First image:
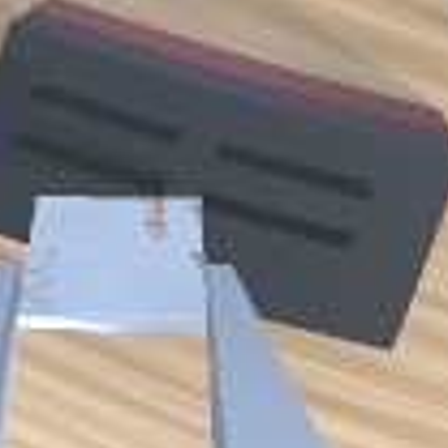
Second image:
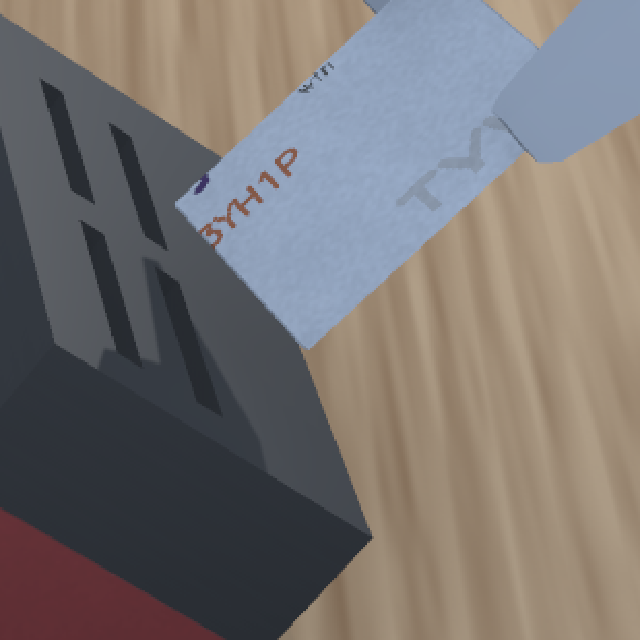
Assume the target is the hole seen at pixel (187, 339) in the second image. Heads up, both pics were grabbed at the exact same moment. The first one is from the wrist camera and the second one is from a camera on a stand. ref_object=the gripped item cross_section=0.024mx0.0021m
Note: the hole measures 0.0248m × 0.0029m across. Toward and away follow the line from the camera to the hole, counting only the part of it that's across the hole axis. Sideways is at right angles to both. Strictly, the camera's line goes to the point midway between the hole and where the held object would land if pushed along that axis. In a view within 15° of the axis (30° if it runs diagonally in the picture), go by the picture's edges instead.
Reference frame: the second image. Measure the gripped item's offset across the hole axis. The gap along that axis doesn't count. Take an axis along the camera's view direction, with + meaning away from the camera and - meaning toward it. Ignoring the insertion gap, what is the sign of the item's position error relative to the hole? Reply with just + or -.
+
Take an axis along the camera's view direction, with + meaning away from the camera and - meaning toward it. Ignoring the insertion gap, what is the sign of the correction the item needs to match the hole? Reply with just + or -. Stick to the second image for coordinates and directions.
-
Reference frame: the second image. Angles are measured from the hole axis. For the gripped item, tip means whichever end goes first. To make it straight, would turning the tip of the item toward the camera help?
No
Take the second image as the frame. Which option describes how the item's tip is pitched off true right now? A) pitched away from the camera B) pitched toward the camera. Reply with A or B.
B
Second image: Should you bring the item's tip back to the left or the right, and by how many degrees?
The right, 7°
